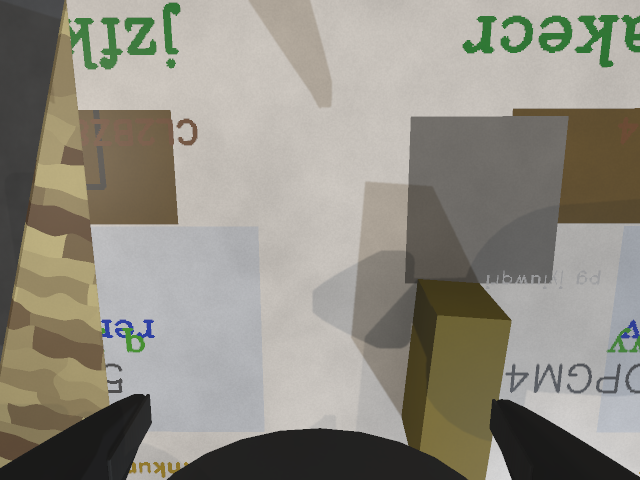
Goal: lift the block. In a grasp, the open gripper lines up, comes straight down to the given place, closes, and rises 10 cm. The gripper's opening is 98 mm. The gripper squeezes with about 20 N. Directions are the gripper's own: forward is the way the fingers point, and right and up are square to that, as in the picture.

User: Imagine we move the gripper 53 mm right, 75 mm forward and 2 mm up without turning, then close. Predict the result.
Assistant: It's held firmly, and lifts cleanly.

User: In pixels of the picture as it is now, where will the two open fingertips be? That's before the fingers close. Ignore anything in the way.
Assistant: (330, 310) and (563, 313)

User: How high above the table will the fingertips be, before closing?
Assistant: 12 mm
